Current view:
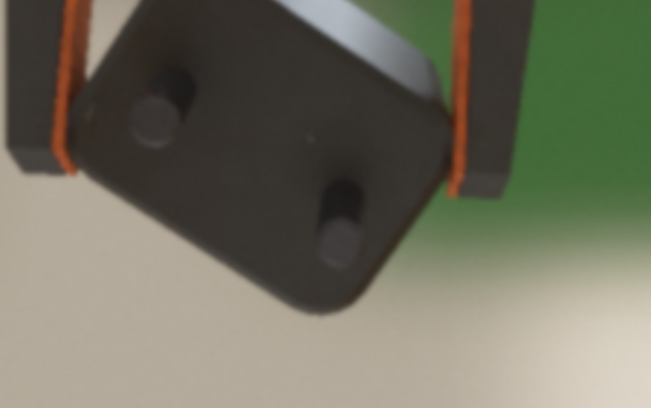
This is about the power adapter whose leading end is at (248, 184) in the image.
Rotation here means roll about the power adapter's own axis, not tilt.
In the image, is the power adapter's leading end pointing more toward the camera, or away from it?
Toward

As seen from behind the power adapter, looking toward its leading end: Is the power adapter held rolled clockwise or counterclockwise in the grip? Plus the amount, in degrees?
Counterclockwise, 31°

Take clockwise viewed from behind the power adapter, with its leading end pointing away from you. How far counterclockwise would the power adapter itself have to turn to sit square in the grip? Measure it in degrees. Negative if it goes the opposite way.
-31

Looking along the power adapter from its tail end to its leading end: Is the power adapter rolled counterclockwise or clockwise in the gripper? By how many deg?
Counterclockwise, 31°

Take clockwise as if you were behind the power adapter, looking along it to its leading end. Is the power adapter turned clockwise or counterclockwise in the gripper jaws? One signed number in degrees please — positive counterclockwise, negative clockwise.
+31
